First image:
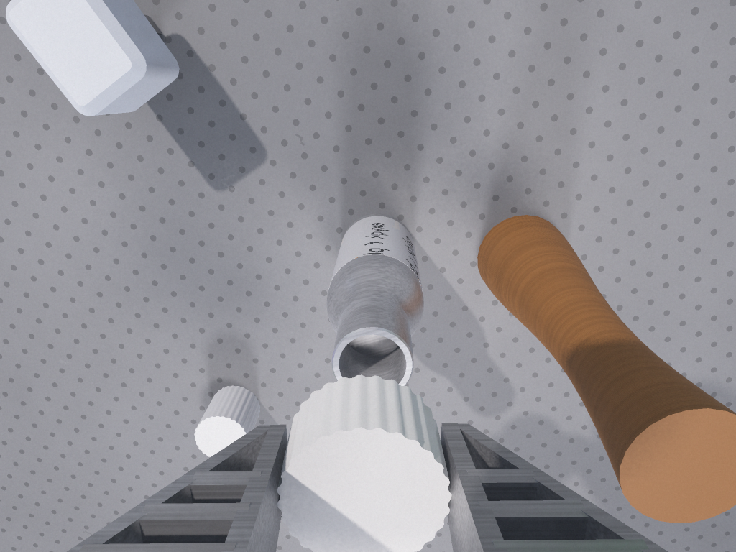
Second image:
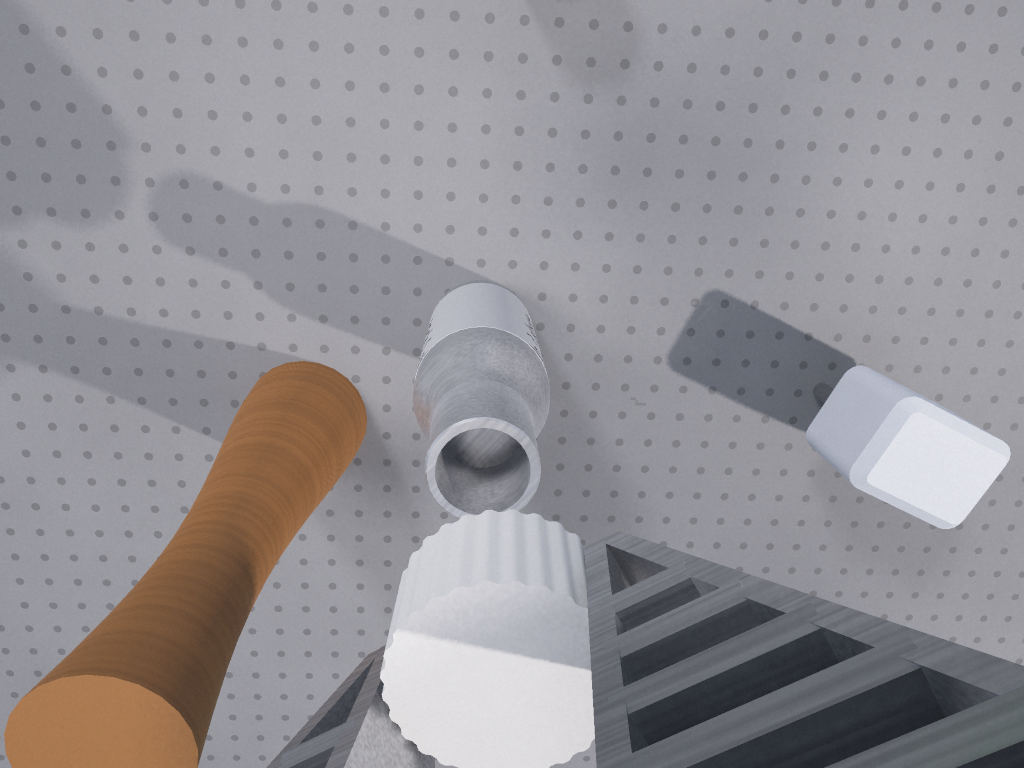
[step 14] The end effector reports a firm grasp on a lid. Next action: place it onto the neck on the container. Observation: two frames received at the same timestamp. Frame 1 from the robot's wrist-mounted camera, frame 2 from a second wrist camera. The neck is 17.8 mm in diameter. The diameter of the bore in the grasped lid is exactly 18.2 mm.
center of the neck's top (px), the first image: [372, 365]
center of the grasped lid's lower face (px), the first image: [364, 440]
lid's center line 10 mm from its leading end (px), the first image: [364, 484]
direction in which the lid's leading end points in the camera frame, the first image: [-0.01, -0.34, 0.94]
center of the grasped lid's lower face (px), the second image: [503, 601]
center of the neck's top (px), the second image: [482, 472]
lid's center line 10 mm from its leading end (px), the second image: [502, 662]
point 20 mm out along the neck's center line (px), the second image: [483, 541]
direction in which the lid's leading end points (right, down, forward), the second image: [-0.01, -0.34, 0.94]
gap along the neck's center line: 29 mm
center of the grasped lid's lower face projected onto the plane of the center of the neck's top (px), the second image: [496, 485]
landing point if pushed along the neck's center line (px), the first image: [369, 352]
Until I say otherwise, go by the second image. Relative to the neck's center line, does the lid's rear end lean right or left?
left
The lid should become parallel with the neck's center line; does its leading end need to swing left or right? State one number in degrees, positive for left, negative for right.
2
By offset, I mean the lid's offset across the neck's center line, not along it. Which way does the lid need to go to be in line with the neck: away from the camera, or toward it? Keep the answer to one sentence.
It needs to go toward the camera.
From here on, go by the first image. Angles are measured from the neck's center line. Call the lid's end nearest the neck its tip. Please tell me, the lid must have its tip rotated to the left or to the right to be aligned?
To the right.
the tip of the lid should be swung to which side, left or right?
right
